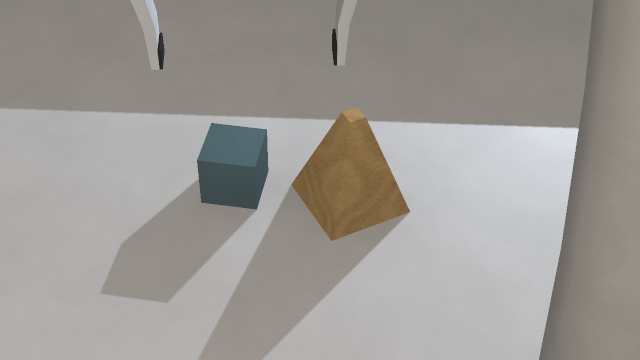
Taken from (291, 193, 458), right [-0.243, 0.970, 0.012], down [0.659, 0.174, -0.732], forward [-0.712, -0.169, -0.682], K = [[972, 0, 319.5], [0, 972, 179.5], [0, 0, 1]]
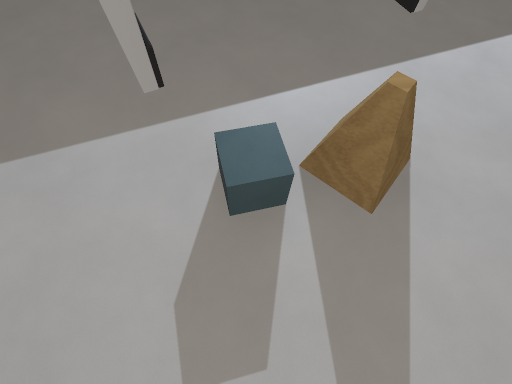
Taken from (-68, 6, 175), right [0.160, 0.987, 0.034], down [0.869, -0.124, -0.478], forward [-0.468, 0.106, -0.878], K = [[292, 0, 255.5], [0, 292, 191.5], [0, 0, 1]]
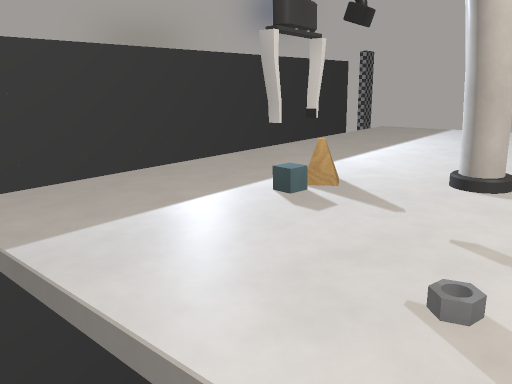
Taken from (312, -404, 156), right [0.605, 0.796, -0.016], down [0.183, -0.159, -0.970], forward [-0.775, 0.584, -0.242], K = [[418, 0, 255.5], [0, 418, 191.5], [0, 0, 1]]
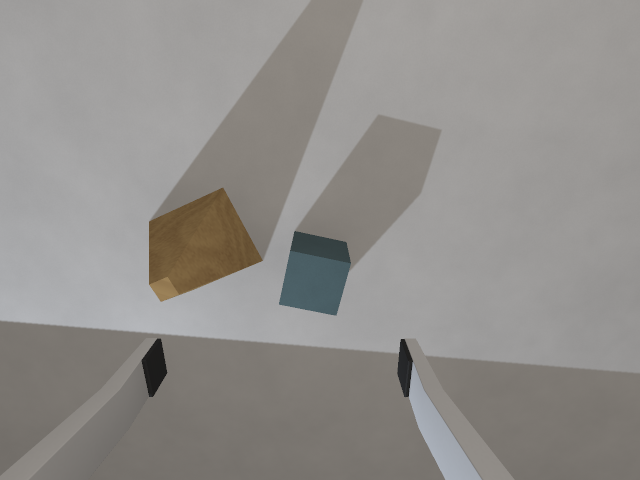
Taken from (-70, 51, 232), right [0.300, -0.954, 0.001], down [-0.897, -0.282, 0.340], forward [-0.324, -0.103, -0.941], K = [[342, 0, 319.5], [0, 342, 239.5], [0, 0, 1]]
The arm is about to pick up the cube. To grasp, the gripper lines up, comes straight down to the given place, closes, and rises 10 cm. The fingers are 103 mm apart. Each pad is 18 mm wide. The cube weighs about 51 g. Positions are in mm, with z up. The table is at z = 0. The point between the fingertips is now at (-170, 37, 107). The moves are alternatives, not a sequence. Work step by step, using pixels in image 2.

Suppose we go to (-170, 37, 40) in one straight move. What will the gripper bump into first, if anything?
Path of the gripper's tip: (289, 31) to (273, 143)
Height above the table: 107 mm to 40 mm
After 40 mm, a finger hits the pyramid at (382, 86).
Answer: The pyramid

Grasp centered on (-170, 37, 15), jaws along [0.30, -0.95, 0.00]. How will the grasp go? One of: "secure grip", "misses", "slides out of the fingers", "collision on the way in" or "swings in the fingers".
Open fingertips: (196, 196) and (335, 140)
Their height above the table: 15 mm
Way in: a finger hits the pyramid at (382, 86).
Answer: collision on the way in

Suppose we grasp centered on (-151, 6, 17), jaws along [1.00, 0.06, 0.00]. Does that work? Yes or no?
Open fingertips: (212, 131) and (243, 281)
Their height above the table: 17 mm
Way in: clear.
The fingers overlap it by 21 mm from their tips.
Width at the pads: 39 mm
Once gripped, the pads press on it about 5° from head-on.
Weight: about 51 g
Center of mass: (252, 170), 17 mm horizontally from the middle of where it's gripped
The pads can hold that.
Answer: Yes
